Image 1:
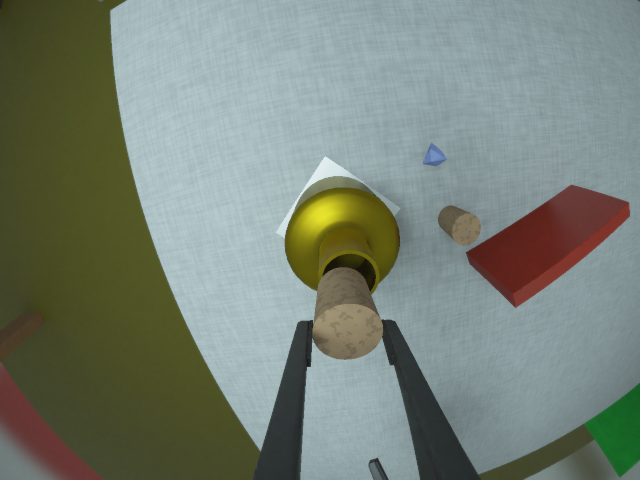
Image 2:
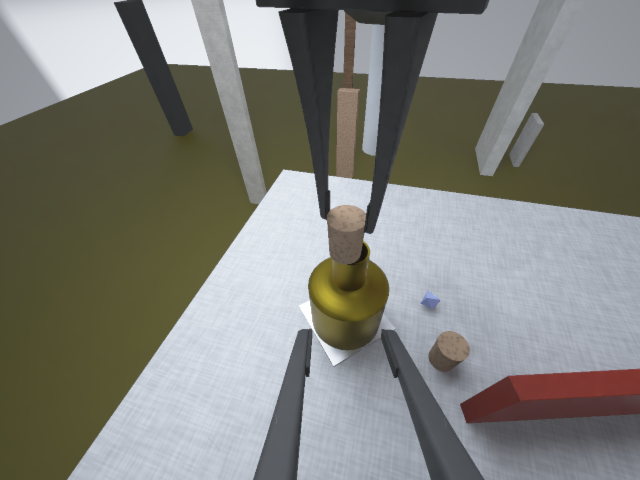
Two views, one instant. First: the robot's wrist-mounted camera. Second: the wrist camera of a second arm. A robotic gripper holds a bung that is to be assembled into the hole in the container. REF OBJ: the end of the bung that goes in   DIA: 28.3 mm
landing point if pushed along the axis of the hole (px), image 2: [344, 253]
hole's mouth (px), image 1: [349, 278]
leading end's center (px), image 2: [344, 252]
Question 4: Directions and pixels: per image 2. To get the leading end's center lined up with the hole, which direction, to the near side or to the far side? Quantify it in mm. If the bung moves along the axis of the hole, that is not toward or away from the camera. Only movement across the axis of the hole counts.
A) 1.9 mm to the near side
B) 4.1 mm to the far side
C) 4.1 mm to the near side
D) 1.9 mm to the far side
B
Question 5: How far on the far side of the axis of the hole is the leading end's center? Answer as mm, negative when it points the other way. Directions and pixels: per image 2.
-4.1
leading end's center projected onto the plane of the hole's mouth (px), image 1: [342, 288]
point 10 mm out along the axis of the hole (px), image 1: [350, 287]
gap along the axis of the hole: 1.9 mm
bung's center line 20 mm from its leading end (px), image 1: [345, 309]
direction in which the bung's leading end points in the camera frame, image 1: [0.01, -0.32, 0.95]
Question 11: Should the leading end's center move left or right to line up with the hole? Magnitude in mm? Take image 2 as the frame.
5.3 mm right
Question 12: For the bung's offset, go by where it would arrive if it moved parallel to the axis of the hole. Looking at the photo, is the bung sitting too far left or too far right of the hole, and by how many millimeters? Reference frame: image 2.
Too far left, 5.3 mm
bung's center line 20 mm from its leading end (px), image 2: [345, 235]
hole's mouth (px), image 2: [351, 250]
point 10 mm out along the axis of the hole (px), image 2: [351, 242]
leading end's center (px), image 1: [342, 289]
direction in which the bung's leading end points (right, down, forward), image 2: [0.03, 0.65, 0.76]
